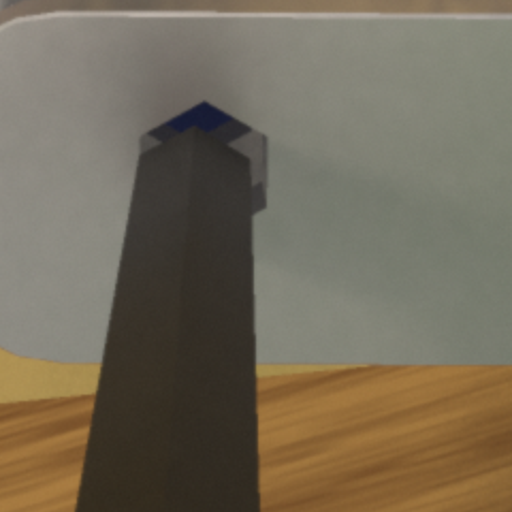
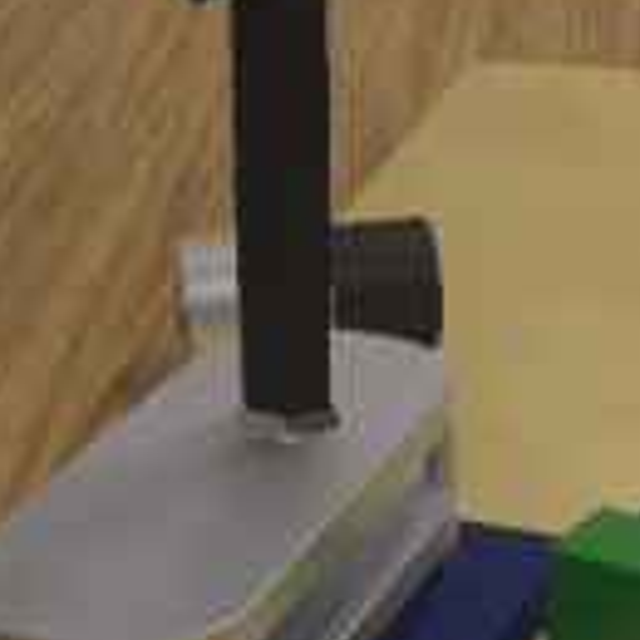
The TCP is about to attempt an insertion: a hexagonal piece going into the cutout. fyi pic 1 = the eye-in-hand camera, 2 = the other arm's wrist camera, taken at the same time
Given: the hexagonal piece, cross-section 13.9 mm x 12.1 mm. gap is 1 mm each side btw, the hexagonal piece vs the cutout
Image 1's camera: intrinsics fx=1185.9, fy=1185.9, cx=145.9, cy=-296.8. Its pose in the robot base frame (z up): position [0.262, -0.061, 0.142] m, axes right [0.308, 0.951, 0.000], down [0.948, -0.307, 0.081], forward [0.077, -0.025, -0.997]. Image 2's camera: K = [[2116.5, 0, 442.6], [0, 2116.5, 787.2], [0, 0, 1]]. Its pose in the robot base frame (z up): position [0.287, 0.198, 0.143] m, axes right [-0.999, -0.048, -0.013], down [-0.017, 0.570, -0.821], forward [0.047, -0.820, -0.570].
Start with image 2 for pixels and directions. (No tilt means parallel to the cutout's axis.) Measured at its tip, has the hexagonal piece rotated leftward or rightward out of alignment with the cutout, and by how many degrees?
Leftward, 2°

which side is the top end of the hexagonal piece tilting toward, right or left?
right

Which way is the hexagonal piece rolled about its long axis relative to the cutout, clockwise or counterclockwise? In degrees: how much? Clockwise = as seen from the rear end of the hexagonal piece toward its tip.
0°

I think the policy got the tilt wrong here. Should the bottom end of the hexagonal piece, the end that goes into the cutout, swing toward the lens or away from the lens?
away

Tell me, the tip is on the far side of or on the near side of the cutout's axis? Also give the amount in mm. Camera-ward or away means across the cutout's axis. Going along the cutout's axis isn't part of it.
1.3 mm to the far side

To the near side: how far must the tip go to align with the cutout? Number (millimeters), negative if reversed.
1.3

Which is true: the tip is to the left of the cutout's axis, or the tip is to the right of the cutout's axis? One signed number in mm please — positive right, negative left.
-0.2
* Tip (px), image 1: (194, 188)
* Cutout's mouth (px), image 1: (203, 171)
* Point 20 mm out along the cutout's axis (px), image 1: (214, 273)
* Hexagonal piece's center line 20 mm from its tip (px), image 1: (186, 292)
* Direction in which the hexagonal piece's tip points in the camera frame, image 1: [0.08, -0.07, 0.99]
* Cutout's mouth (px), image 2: (288, 417)
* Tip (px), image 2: (285, 400)
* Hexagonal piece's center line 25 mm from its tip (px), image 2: (282, 222)
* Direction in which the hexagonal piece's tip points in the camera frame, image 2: [-0.02, 0.86, 0.51]
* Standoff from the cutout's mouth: 2.1 mm
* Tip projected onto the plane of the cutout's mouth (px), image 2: (286, 414)
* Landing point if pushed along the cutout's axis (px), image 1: (193, 178)

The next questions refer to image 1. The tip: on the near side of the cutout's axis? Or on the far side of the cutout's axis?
Far side

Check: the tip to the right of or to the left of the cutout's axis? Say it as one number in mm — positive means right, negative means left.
-1.2

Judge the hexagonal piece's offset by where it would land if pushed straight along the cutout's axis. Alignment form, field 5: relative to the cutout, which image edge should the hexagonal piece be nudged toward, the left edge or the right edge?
Right edge
